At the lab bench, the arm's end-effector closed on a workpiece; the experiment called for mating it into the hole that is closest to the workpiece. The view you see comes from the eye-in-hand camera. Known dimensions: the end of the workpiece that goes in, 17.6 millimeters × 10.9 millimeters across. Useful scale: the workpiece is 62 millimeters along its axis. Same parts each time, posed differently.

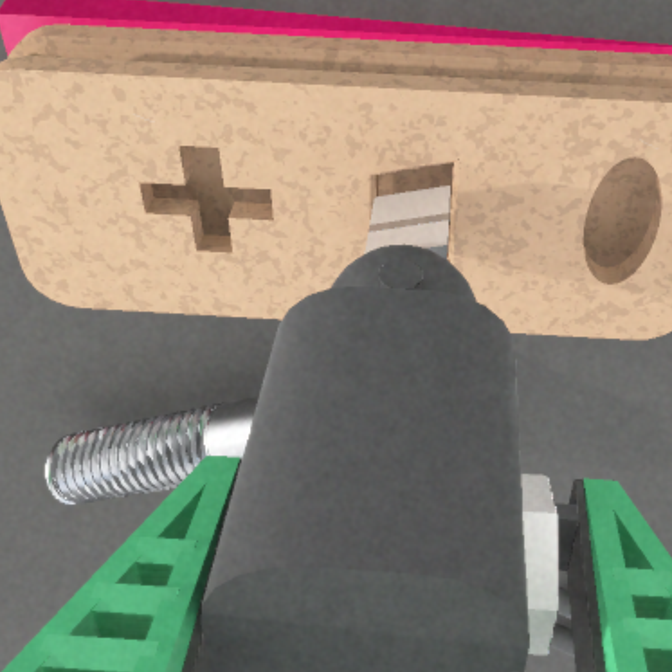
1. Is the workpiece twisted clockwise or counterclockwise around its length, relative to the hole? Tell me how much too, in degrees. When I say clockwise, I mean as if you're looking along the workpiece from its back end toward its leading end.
0°

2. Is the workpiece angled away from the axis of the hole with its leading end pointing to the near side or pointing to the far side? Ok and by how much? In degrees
0°

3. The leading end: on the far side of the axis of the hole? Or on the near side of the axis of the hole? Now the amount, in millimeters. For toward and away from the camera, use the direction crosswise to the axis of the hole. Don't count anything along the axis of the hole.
0.0 mm
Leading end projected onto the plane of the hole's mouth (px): (413, 212)
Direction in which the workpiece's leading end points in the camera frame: [0.05, -0.57, 0.82]

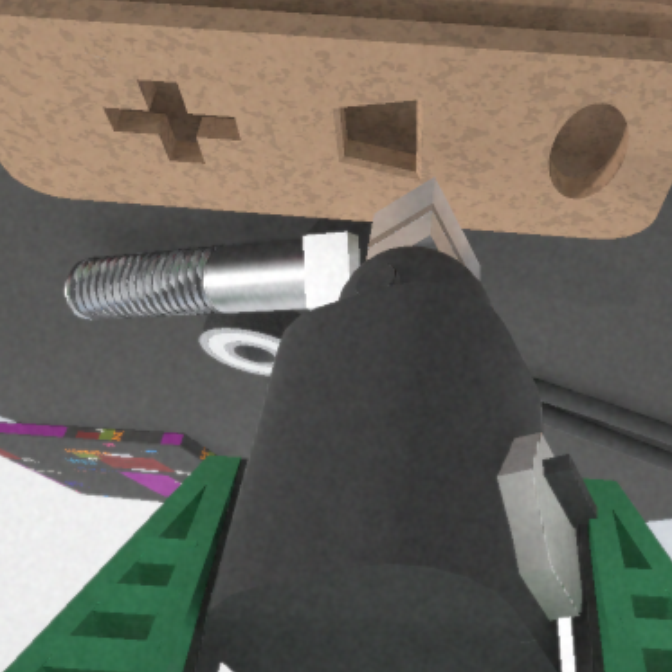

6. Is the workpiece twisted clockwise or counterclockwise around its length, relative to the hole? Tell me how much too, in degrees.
Counterclockwise, 26°

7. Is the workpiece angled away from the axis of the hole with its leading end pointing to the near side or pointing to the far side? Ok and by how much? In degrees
Far side, 21°

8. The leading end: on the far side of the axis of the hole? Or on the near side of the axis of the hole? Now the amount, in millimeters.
Far side, 4.5 mm
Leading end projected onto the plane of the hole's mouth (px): (430, 162)
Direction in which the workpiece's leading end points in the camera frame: [0.05, -0.57, 0.82]

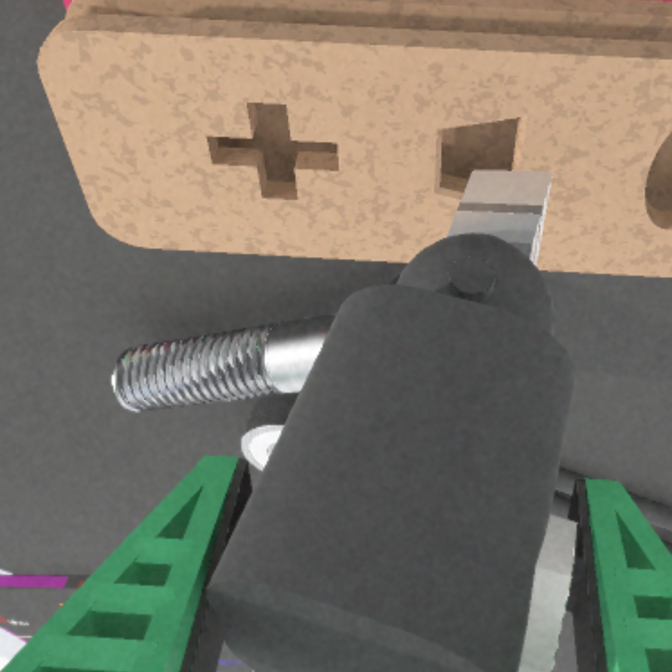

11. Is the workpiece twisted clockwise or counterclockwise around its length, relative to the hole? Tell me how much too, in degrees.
0°

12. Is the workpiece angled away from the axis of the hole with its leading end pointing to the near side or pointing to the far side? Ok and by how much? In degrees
Far side, 1°

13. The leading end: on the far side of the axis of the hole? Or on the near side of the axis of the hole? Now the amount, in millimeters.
Near side, 2.5 mm
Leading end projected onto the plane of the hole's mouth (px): (506, 152)
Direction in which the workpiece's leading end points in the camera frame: [0.29, -0.66, 0.70]

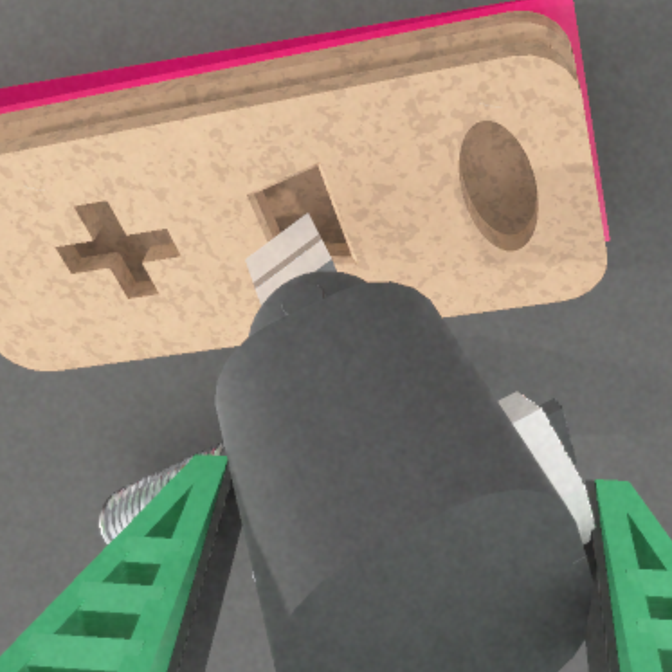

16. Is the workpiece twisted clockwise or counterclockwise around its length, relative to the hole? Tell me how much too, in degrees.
Counterclockwise, 1°

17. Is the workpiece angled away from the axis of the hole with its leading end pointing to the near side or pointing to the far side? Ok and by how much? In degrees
Far side, 15°

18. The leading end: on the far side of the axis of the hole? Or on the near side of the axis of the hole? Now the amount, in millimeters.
Far side, 2.0 mm
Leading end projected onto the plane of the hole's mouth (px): (304, 232)
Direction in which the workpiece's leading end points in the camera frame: [-0.36, -0.42, 0.83]

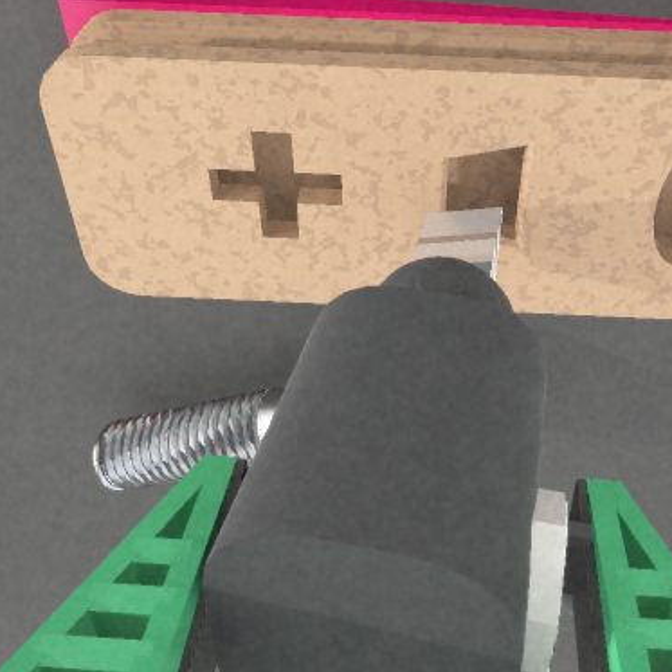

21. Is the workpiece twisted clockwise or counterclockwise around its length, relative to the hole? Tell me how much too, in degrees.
0°

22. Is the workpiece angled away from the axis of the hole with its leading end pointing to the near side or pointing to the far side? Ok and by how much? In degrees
Far side, 6°

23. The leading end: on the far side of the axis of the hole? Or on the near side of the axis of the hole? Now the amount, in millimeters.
Far side, 5.2 mm
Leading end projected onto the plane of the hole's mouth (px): (462, 223)
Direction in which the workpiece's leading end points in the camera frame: [0.18, -0.50, 0.85]

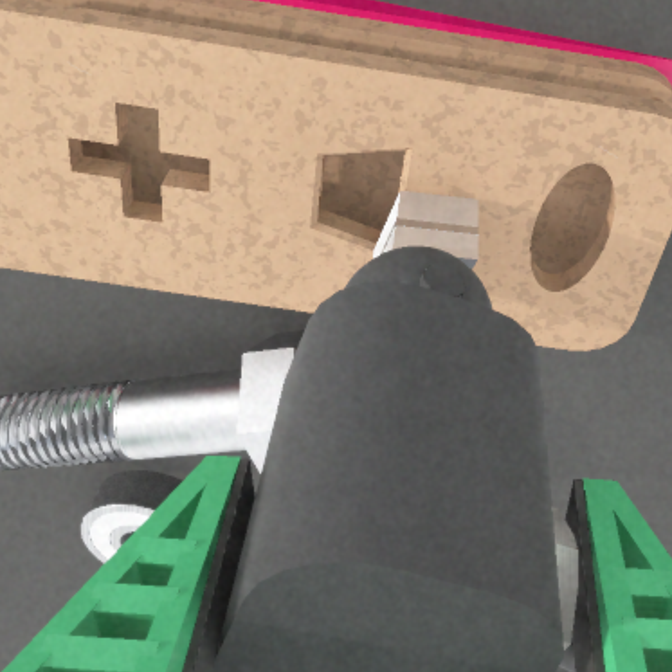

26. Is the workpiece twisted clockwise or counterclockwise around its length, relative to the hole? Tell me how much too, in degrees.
Clockwise, 12°

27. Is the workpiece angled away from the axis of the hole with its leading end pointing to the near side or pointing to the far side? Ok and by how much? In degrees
0°

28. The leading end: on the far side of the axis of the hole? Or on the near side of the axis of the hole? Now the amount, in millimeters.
Far side, 3.9 mm
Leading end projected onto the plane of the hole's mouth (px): (421, 228)
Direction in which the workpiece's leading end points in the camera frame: [0.05, -0.57, 0.82]

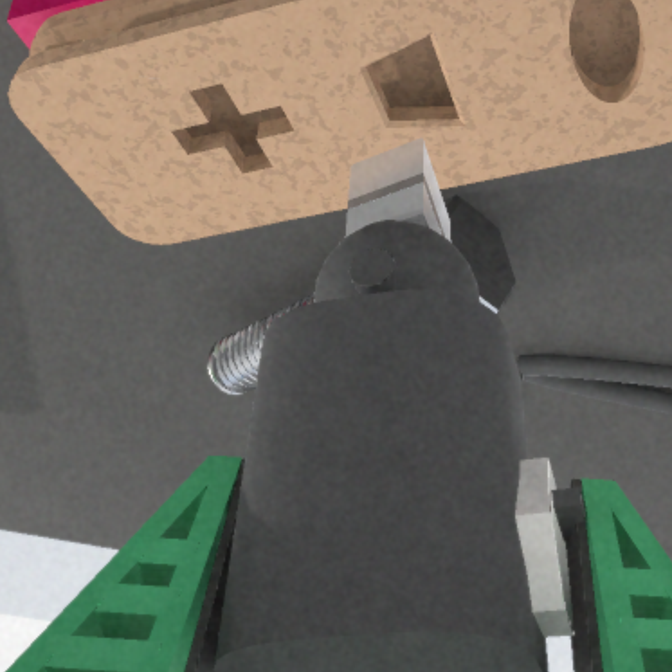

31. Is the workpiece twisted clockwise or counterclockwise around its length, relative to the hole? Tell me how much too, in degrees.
Clockwise, 3°

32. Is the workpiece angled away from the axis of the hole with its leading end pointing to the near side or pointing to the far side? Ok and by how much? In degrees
0°

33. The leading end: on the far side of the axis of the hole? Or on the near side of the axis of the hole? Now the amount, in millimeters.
Near side, 2.1 mm
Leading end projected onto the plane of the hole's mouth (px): (401, 80)
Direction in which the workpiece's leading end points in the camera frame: [-0.01, -0.72, 0.69]

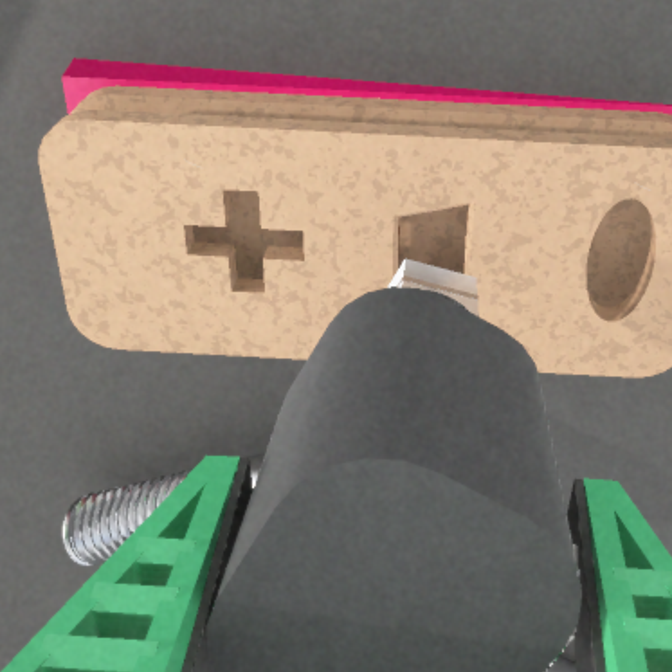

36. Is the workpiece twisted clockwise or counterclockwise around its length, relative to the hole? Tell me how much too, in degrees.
Clockwise, 28°

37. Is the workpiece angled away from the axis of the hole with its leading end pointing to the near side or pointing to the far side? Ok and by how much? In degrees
Far side, 10°

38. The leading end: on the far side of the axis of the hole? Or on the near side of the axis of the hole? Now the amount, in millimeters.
Far side, 1.6 mm
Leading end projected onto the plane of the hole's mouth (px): (420, 259)
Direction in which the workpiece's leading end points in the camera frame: [0.03, -0.30, 0.95]
